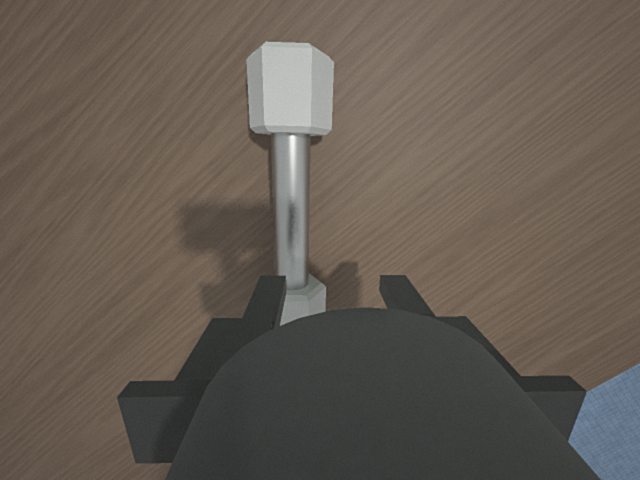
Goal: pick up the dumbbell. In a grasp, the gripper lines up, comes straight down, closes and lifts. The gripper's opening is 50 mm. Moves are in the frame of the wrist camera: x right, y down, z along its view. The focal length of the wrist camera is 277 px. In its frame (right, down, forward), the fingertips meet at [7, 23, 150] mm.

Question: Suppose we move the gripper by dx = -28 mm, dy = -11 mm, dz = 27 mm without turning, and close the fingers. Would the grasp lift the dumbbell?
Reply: No.

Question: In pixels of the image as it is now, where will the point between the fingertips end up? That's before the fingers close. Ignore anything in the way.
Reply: [286, 258]

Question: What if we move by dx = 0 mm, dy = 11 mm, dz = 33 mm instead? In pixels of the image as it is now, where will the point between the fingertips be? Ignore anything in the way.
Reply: [330, 290]

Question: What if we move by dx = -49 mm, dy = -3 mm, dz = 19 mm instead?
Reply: [251, 271]

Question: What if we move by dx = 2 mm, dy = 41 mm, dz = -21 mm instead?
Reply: [339, 377]

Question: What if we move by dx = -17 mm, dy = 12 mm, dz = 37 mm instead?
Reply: [305, 292]

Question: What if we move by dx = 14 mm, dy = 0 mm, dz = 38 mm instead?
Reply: [351, 273]

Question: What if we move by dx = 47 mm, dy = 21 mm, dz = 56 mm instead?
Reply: [392, 299]

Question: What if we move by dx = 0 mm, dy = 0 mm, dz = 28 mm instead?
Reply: [330, 275]

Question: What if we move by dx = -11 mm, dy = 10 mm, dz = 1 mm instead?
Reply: [313, 300]
